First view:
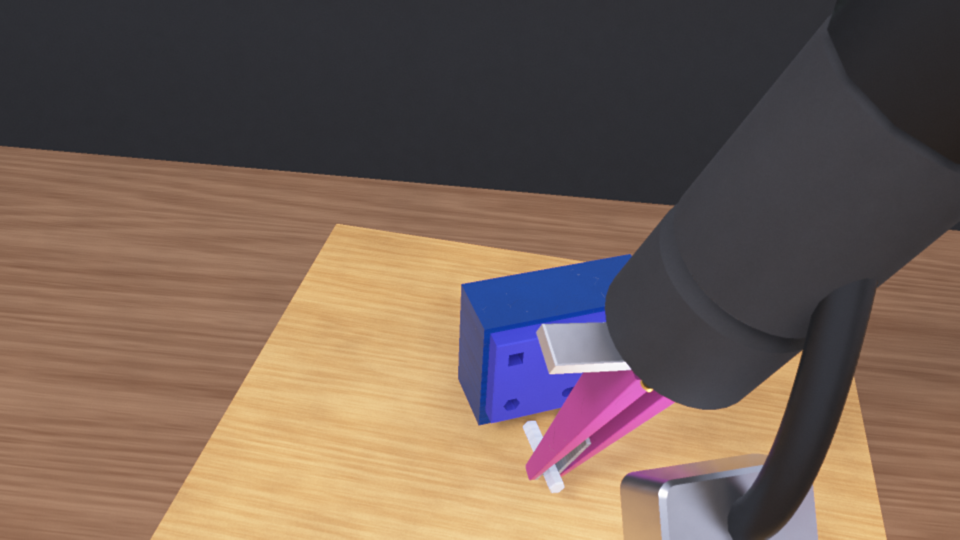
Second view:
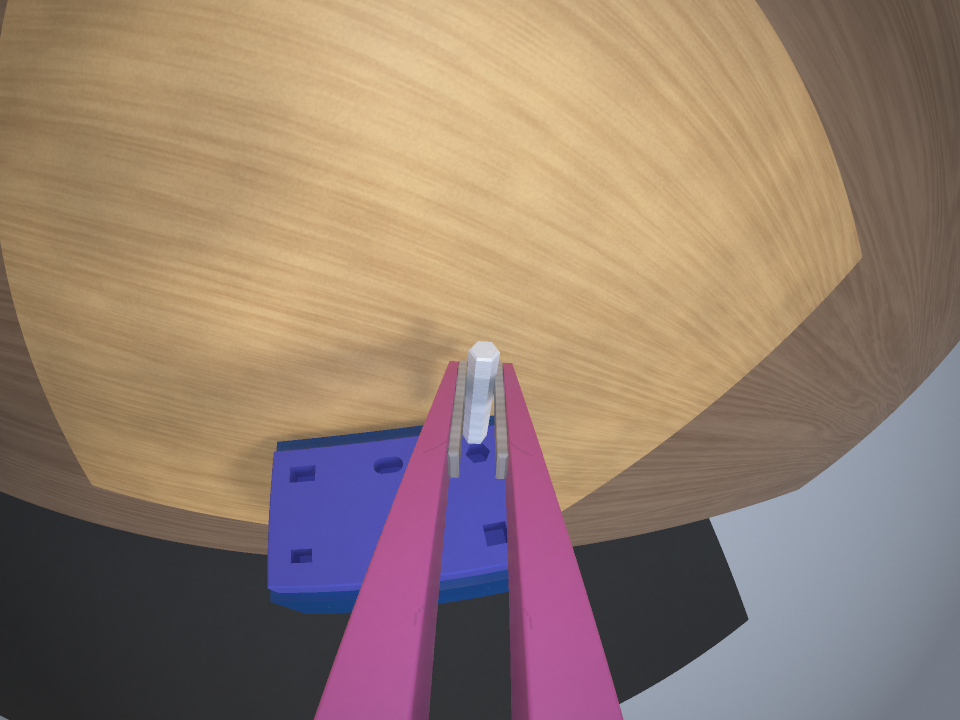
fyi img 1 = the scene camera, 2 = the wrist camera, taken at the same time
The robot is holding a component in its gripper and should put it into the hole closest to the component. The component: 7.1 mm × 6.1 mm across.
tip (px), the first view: (529, 425)
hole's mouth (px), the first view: (511, 404)
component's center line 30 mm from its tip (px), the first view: (552, 478)
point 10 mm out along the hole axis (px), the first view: (519, 420)
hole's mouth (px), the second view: (477, 452)
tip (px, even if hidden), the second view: (474, 435)
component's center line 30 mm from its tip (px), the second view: (482, 366)
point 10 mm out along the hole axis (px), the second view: (478, 437)
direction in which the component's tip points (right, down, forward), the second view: [-0.08, 0.67, 0.73]
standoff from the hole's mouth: 16.5 mm
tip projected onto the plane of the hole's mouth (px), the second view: (473, 461)
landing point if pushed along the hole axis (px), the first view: (516, 399)
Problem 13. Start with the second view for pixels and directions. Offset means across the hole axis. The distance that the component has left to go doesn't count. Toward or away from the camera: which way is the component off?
Toward the camera
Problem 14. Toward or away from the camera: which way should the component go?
Away from the camera
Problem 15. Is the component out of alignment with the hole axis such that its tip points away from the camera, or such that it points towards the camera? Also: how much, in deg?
towards, 1.0°
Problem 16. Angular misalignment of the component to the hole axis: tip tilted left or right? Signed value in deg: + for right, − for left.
-2.1
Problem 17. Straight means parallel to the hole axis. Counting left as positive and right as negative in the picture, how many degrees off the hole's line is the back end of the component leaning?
-2.1°
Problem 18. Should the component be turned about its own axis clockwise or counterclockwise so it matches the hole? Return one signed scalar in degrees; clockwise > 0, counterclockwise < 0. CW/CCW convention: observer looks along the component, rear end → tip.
-12.6
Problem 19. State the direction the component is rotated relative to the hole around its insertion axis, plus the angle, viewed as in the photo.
clockwise, 12.6°
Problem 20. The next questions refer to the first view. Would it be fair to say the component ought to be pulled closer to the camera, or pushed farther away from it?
pushed
